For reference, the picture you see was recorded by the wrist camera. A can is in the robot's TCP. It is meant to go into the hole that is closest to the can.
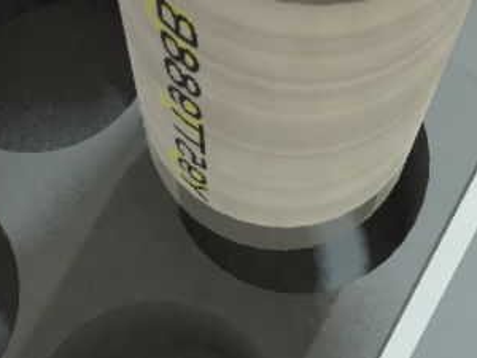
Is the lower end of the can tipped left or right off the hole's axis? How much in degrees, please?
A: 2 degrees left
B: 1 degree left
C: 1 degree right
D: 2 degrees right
A
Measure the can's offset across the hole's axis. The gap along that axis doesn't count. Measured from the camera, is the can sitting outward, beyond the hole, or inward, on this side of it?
Outward
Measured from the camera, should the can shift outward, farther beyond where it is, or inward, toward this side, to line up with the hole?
Inward
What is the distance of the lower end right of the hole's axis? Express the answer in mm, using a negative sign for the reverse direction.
-4
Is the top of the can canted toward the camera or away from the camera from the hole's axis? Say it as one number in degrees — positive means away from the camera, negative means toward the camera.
0
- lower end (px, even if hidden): [278, 124]
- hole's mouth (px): [298, 162]
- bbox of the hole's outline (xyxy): [168, 31, 429, 293]
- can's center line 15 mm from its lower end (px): [284, 57]
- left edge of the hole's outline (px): [167, 154]
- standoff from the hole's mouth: 9 mm
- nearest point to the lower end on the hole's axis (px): [301, 132]
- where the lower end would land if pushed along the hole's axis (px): [277, 154]
